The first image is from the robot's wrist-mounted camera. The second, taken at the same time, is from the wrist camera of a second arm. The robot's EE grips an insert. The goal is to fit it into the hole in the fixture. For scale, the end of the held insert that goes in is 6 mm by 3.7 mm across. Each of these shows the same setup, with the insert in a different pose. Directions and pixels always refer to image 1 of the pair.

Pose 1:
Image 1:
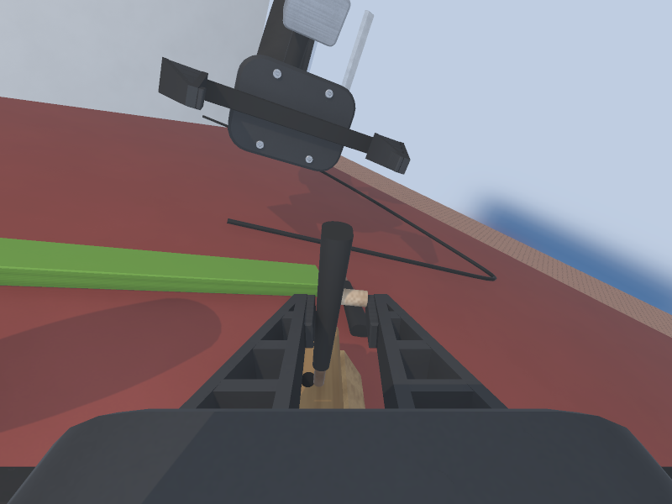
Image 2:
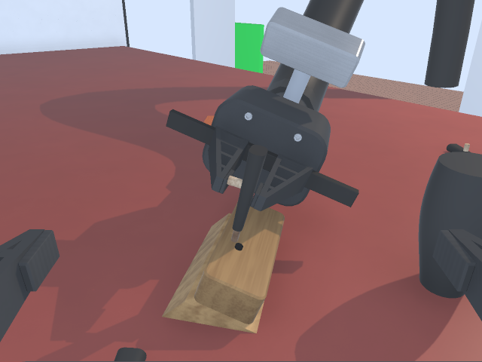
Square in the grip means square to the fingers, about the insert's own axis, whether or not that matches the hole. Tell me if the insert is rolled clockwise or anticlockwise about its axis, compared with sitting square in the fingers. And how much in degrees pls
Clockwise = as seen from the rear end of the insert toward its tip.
0.0°

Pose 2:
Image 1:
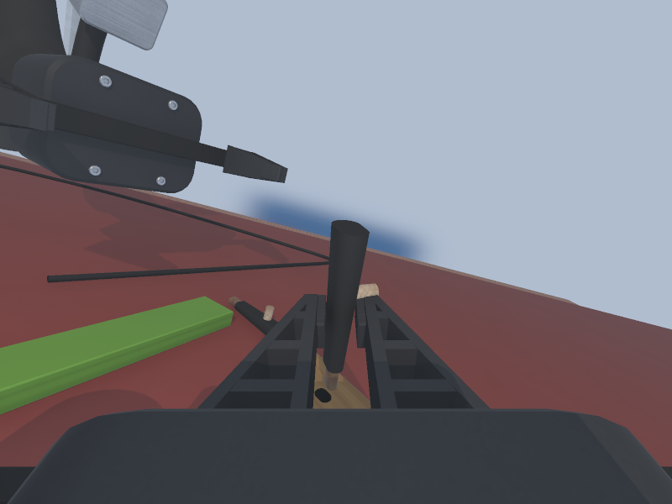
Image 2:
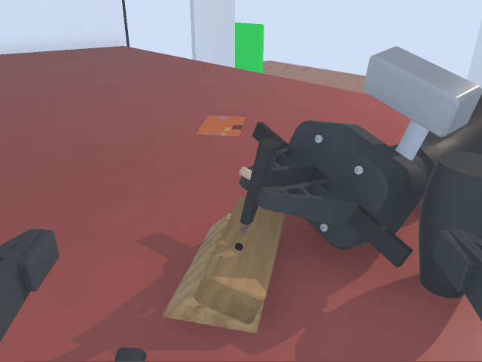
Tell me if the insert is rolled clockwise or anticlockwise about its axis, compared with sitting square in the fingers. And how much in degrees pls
Anticlockwise, 19.9°

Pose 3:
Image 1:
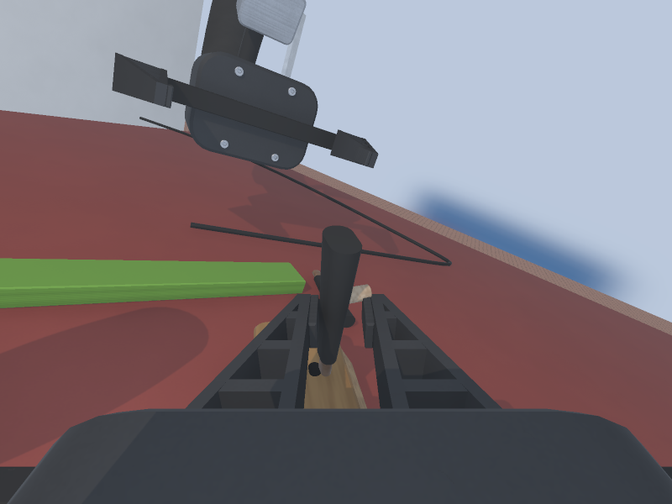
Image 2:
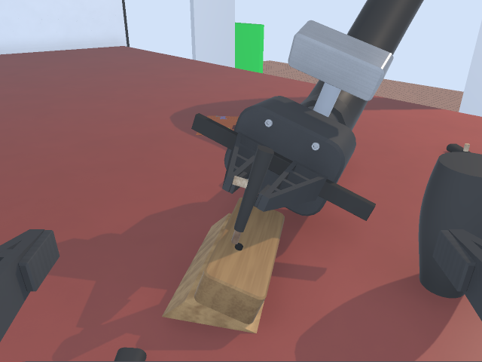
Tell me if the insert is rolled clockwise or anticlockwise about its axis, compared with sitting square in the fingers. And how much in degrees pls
Anticlockwise, 19.9°

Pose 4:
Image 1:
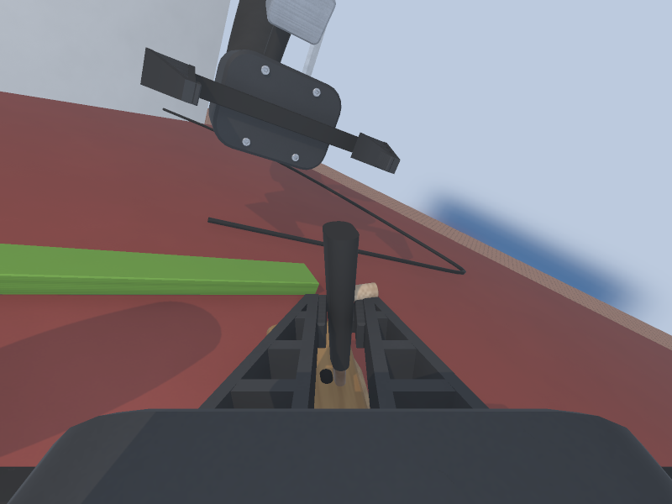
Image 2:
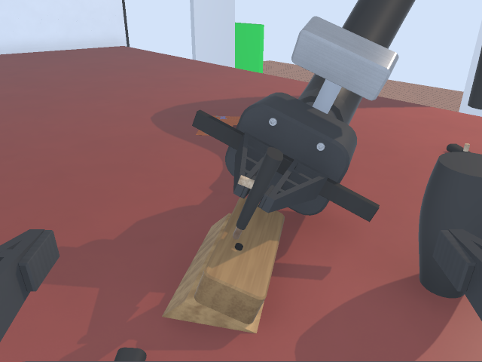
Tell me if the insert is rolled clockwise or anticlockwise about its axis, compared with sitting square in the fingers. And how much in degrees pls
Anticlockwise, 14.2°
